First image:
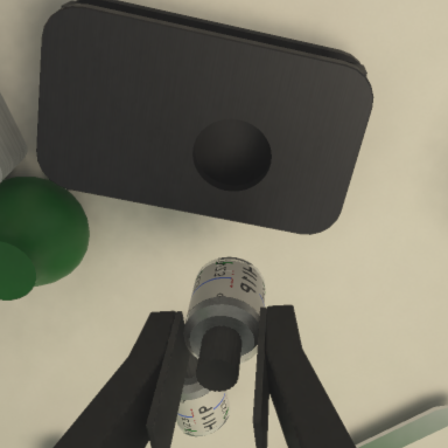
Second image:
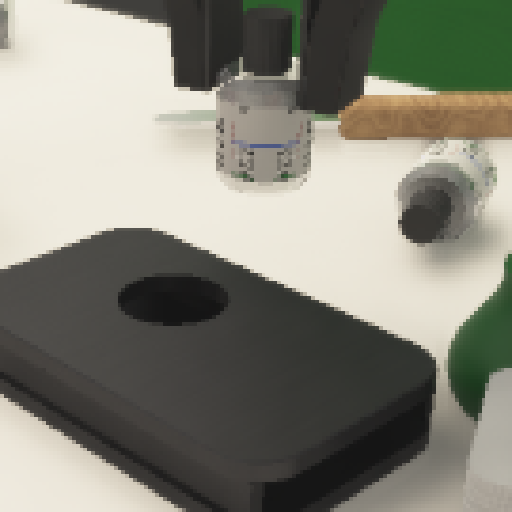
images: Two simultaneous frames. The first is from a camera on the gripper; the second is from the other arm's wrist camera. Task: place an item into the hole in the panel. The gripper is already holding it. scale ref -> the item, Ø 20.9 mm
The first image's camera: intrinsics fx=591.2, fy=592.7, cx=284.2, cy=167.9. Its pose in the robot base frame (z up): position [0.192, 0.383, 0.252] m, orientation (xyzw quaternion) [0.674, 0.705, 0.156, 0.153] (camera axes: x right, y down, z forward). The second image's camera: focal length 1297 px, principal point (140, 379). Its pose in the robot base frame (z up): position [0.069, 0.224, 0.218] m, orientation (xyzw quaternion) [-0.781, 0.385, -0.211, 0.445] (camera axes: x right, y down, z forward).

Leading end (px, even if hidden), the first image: (230, 282)
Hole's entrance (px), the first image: (232, 156)
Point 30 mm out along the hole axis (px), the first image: (221, 204)
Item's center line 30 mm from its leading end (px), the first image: (220, 353)
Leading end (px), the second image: (262, 181)
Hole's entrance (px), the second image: (173, 298)
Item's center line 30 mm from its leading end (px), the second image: (267, 48)
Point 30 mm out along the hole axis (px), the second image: (173, 165)
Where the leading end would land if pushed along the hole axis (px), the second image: (260, 241)
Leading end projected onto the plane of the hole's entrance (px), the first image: (234, 255)
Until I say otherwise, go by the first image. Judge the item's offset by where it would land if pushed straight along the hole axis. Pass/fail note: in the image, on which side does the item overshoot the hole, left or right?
Right
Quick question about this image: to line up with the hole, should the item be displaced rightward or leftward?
It should be displaced leftward.
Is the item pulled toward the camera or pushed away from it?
pushed
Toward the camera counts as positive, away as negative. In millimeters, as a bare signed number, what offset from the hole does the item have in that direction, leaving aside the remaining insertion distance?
-34.3
